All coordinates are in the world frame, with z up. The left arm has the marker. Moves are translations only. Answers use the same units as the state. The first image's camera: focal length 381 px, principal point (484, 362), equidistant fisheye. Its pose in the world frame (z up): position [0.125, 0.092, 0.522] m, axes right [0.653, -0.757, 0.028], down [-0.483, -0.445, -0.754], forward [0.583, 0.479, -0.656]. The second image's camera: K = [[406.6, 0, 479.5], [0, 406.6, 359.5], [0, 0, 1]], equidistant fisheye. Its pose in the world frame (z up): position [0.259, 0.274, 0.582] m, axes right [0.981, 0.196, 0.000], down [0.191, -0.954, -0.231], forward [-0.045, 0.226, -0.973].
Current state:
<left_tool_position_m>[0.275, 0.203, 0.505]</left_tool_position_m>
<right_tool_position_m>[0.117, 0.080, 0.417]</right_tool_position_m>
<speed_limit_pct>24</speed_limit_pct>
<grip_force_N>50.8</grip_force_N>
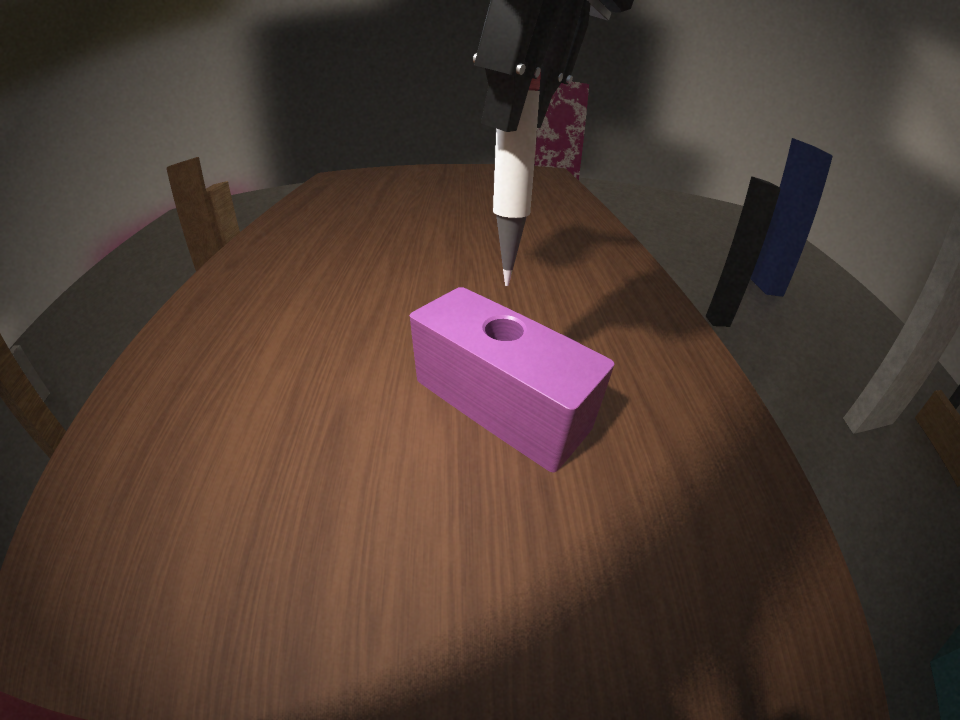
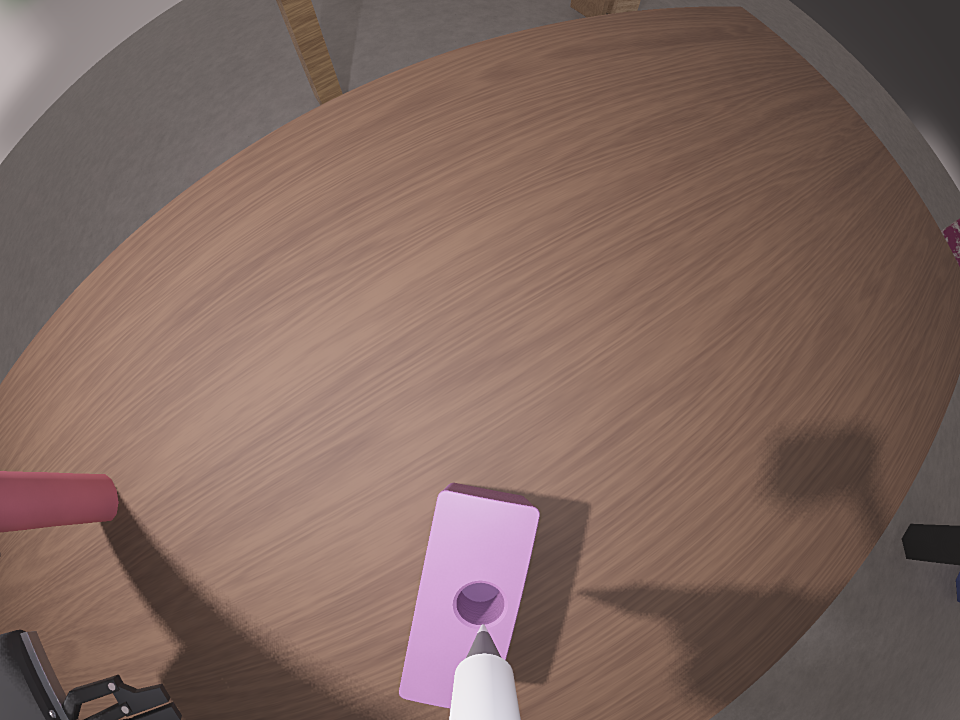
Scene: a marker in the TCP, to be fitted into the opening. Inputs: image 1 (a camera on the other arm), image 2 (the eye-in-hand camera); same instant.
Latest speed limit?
24%
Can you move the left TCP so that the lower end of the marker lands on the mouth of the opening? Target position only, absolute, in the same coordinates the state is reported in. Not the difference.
[0.274, 0.202, 0.477]
